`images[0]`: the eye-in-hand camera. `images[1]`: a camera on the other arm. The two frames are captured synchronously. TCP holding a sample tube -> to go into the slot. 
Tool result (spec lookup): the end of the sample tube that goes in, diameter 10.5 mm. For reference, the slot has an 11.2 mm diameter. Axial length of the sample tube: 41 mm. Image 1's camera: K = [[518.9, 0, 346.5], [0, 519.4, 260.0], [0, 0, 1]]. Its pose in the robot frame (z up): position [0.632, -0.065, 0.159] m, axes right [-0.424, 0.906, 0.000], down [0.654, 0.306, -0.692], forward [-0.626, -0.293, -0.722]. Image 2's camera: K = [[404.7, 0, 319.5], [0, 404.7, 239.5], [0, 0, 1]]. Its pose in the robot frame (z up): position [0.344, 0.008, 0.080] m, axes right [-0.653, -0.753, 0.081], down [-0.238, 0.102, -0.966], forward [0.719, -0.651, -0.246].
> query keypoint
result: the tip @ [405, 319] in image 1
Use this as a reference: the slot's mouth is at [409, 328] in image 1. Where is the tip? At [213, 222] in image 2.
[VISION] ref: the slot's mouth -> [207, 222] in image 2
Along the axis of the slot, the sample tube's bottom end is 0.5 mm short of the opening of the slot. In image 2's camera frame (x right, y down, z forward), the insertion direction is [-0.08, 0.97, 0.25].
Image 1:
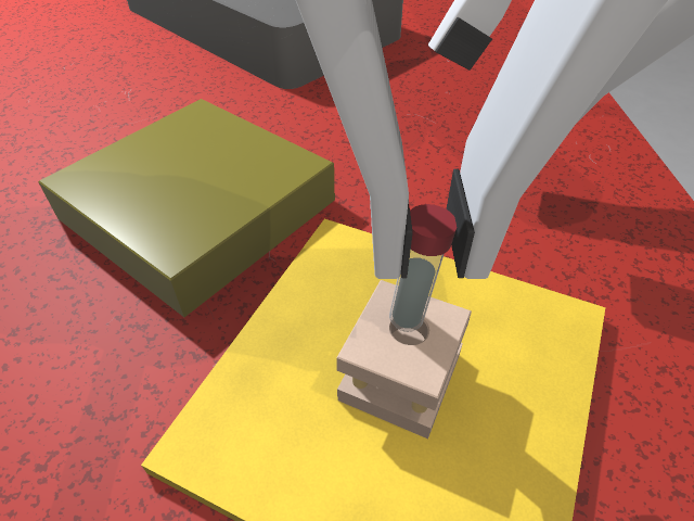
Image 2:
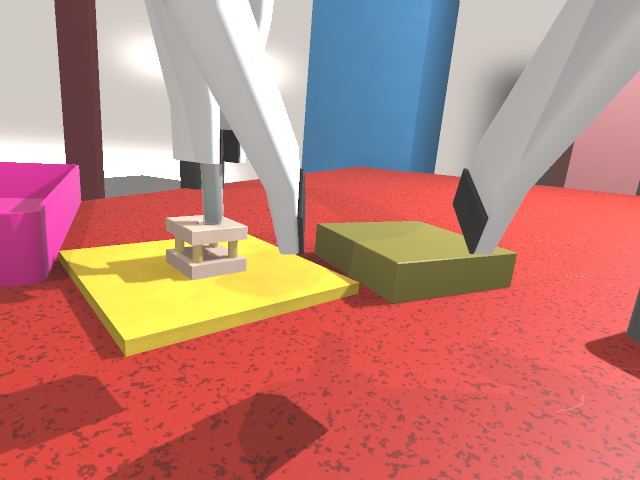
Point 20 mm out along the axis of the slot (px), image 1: [415, 285]
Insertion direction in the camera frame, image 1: [0.00, 0.69, 0.72]
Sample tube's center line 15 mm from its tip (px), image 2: [212, 194]
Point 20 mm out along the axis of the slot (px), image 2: [208, 184]
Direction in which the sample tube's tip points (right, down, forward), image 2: [-0.04, 0.95, 0.31]
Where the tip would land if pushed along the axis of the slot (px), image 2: [213, 223]
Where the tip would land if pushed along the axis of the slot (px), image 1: [405, 320]
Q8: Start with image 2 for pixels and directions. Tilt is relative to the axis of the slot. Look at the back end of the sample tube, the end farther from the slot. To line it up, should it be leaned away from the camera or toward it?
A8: Away
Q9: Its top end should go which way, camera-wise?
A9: Away from the camera.
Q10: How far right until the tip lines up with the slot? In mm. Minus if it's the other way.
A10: -3
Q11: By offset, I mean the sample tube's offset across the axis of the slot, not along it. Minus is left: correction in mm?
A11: -3 mm
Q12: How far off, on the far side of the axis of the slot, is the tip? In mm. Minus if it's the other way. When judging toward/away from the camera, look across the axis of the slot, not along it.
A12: -1
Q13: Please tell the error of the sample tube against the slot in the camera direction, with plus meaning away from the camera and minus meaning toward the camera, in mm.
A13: -1 mm
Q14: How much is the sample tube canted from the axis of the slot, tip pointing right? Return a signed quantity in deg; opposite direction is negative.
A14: 3
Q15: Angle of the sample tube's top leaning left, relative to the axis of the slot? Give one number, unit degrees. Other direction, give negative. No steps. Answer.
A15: 3
